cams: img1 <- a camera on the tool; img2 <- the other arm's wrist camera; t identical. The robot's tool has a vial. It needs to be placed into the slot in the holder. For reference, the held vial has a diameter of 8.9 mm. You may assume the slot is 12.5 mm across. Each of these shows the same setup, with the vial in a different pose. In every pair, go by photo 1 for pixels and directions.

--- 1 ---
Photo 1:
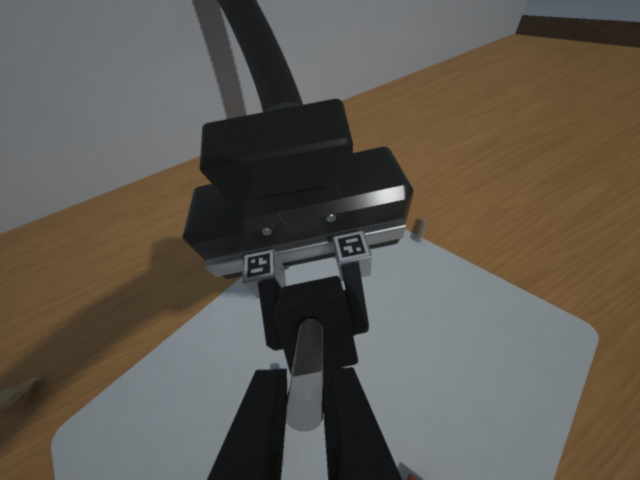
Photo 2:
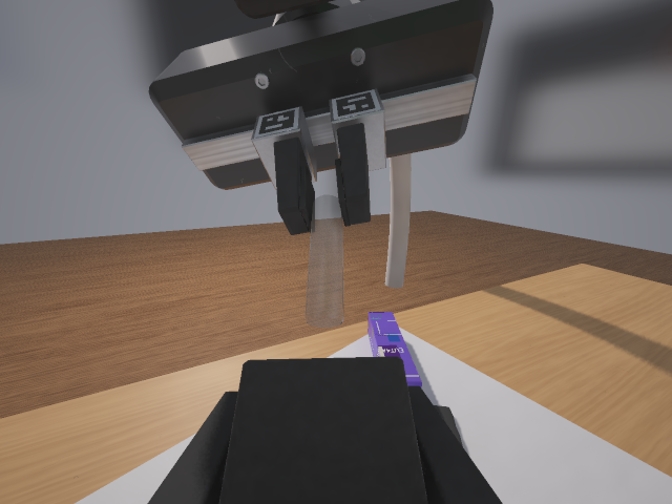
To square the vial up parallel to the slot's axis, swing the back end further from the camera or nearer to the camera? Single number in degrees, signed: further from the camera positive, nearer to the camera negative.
+2

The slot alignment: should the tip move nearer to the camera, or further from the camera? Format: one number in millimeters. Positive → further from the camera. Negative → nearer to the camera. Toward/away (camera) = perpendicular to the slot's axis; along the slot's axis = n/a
+6.5

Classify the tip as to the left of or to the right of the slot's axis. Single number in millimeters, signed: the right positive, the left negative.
+0.8
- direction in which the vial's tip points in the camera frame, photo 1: [0.01, -0.19, 0.98]
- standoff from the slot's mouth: 8.5 mm

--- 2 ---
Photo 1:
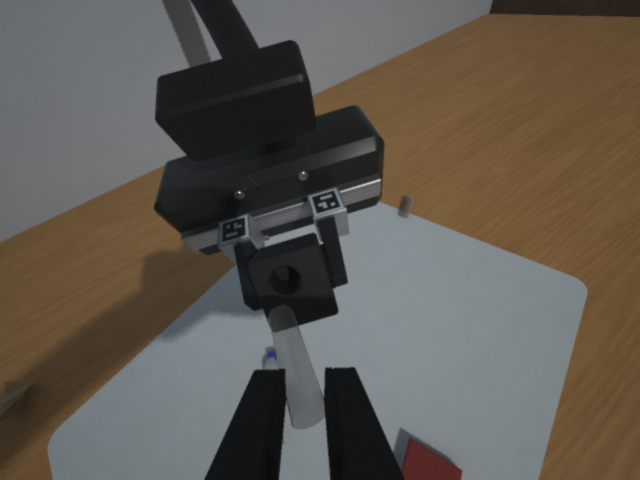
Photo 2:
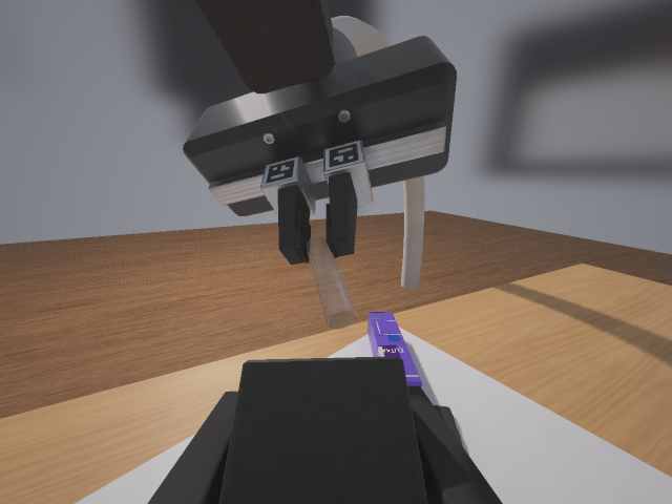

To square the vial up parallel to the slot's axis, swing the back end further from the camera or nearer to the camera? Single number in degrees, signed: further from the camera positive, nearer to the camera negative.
-9

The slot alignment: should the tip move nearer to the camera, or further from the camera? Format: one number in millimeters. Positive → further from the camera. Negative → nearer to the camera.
-6.7
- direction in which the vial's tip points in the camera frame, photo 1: [-0.34, -0.42, 0.84]
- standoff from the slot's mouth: 13.3 mm

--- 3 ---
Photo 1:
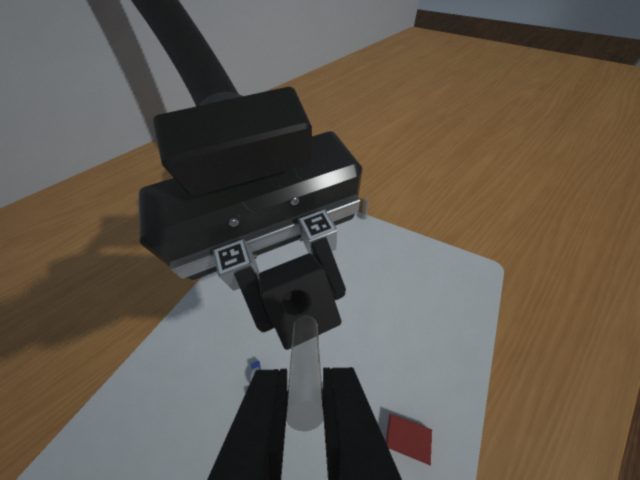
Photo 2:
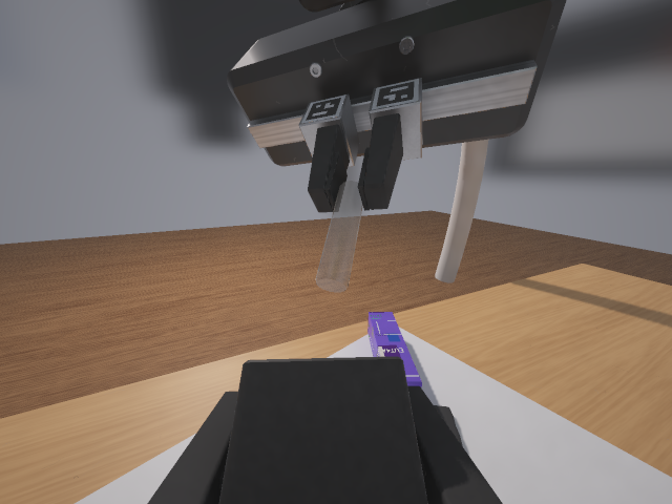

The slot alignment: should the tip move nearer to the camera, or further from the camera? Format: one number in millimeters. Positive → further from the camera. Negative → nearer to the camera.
+2.0
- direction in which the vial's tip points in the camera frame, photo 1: [-0.06, -0.25, 0.97]
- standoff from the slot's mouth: 19.7 mm

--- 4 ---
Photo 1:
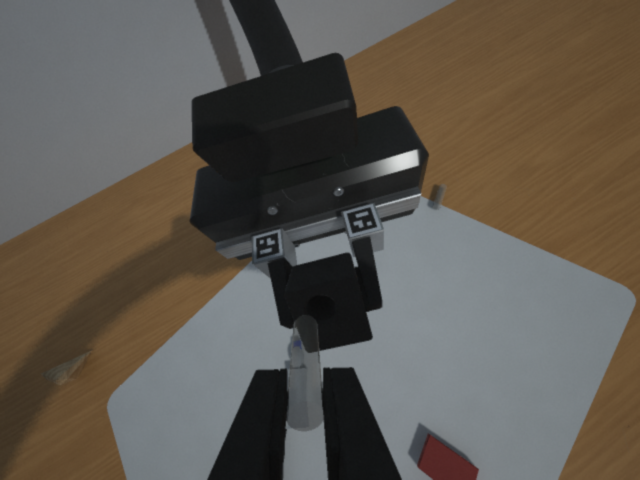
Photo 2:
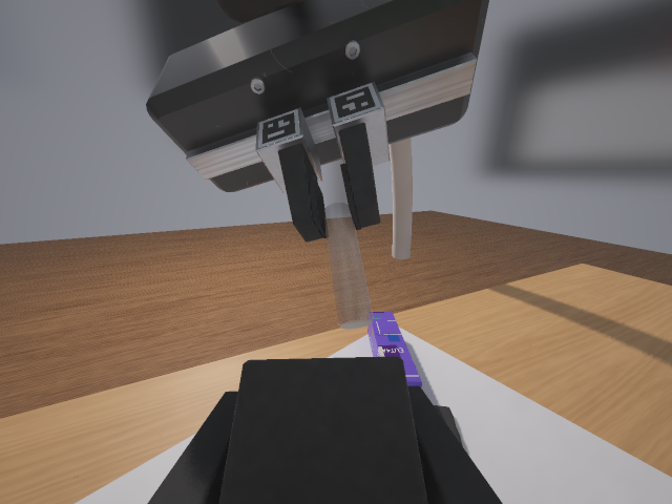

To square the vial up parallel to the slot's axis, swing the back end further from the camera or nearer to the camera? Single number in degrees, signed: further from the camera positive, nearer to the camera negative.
+5

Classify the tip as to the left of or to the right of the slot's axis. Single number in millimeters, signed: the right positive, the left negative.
-5.7
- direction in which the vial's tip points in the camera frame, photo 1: [-0.06, -0.25, 0.97]
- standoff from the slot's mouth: 9.4 mm
